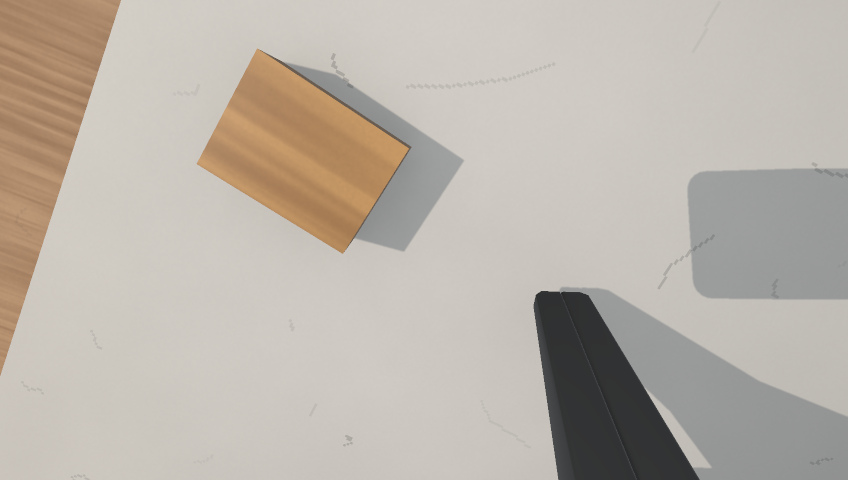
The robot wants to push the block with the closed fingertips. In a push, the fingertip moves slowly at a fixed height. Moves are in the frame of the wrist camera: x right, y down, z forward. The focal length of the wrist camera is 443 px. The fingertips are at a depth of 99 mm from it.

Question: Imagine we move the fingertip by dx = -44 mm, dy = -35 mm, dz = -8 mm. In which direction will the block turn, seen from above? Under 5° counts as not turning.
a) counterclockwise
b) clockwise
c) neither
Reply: a
